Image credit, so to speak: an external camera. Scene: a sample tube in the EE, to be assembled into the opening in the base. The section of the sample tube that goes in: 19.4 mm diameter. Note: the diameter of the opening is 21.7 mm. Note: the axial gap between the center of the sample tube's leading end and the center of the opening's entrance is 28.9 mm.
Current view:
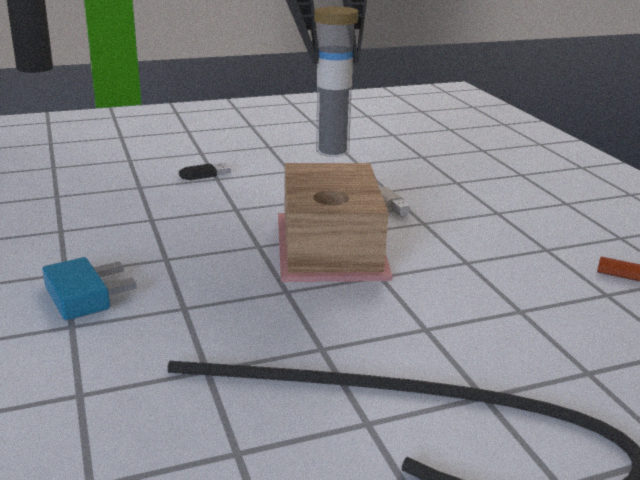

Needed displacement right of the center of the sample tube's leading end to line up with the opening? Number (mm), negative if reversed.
0
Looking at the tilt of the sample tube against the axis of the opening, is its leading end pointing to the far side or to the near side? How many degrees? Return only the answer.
0.1° to the far side
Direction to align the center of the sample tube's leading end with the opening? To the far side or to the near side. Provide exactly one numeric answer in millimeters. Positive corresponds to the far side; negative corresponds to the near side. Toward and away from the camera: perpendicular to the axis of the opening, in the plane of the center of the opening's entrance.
-1
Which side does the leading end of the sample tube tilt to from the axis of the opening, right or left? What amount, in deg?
0.6° right
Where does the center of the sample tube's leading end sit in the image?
(332, 151)
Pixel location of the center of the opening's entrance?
(331, 197)
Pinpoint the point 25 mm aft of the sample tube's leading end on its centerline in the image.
(333, 110)
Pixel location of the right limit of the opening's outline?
(349, 198)
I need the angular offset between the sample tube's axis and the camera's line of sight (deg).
69.8
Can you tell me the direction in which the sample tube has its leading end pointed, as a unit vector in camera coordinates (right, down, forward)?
[-0.02, 0.89, 0.45]
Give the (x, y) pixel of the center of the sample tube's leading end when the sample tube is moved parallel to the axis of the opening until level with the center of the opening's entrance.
(331, 197)
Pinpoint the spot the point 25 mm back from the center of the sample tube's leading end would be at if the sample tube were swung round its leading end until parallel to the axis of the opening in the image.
(334, 110)
